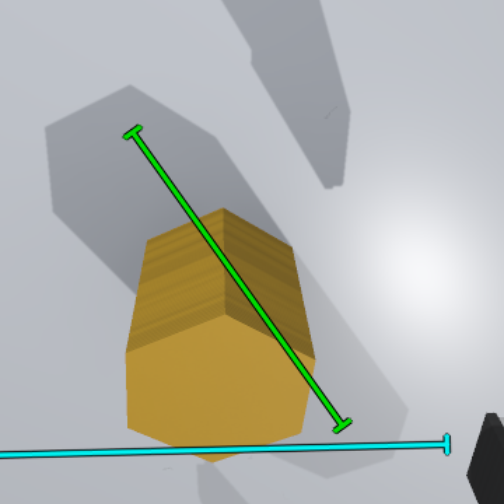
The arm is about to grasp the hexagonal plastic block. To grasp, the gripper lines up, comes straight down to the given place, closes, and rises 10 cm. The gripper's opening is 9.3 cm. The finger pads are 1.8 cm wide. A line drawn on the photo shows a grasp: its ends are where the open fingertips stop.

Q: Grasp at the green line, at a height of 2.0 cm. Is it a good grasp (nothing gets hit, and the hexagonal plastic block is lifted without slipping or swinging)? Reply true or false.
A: true
